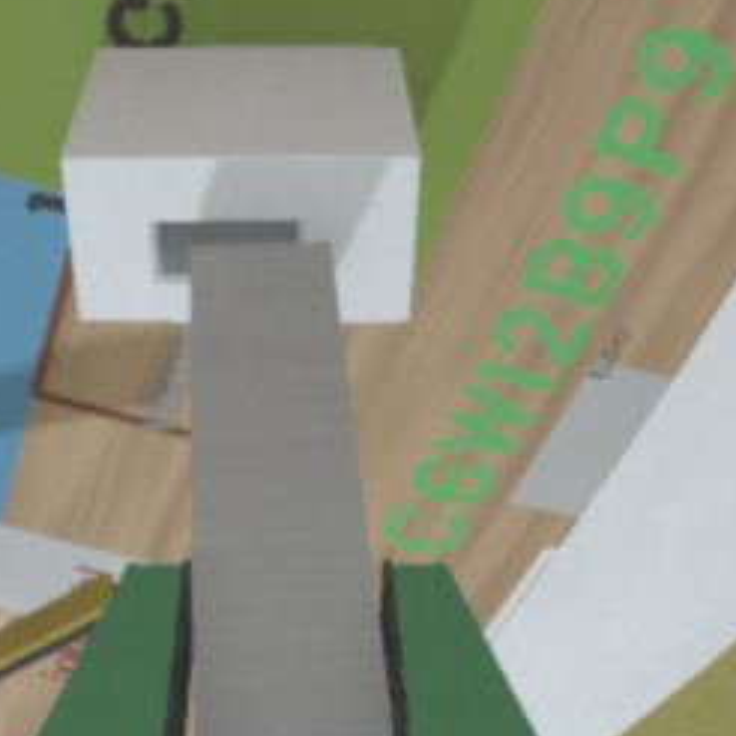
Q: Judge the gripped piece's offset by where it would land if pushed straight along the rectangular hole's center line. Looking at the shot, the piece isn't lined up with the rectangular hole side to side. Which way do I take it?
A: Left

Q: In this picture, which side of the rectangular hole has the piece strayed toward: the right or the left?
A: It has strayed toward the right.

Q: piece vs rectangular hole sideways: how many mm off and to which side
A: 5.3 mm, right

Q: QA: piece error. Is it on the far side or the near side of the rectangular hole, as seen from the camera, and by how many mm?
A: Far side, 1.2 mm

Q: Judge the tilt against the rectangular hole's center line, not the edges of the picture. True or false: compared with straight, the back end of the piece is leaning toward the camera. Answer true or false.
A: false

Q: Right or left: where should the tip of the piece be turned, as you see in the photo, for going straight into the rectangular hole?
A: right

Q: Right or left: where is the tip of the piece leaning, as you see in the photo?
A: left
